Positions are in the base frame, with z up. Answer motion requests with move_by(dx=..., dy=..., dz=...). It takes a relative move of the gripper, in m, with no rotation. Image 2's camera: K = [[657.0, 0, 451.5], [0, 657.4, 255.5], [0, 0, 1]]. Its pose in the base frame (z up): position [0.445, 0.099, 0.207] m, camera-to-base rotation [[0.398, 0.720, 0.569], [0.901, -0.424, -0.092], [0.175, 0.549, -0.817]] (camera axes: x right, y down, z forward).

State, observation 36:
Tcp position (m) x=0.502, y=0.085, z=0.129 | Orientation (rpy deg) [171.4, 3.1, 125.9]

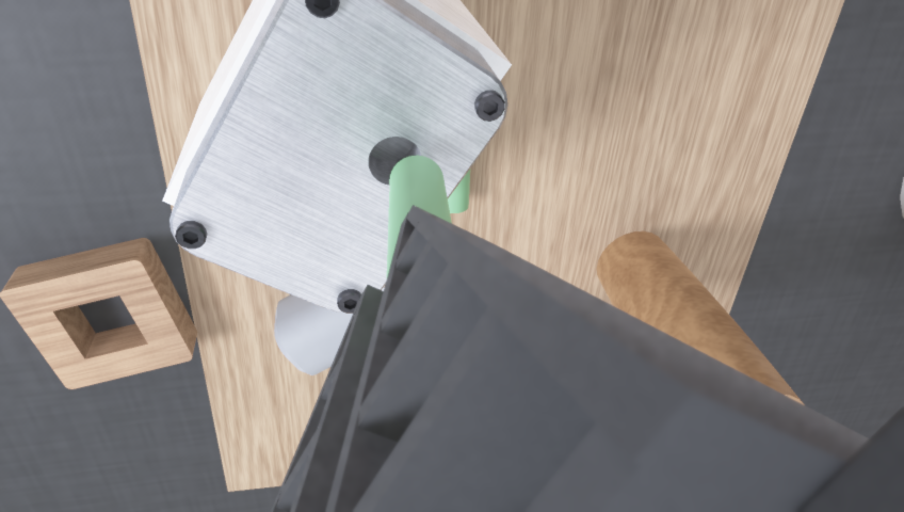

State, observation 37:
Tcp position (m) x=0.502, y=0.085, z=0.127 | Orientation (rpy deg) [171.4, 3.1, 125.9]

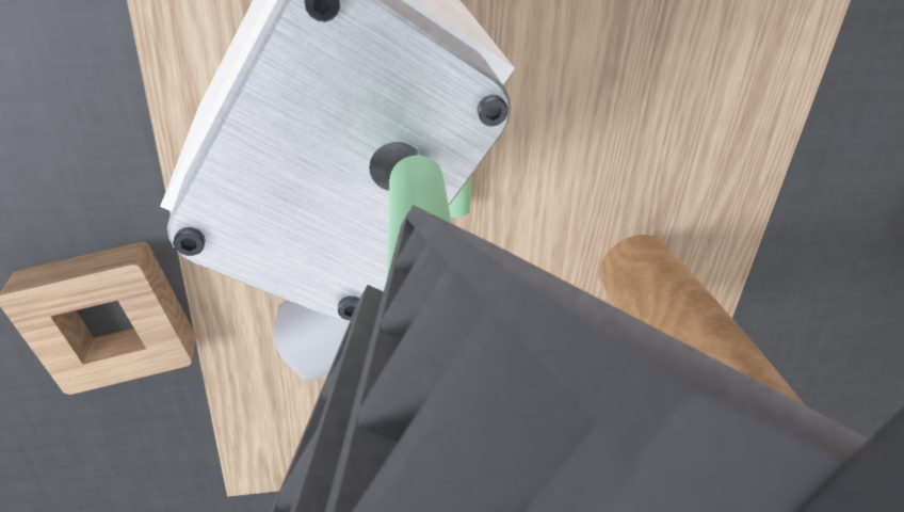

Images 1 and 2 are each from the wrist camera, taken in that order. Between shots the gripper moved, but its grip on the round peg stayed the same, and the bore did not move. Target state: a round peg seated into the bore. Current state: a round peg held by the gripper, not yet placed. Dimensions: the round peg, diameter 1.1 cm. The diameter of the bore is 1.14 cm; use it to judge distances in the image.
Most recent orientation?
[171.4, 3.1, 125.9]
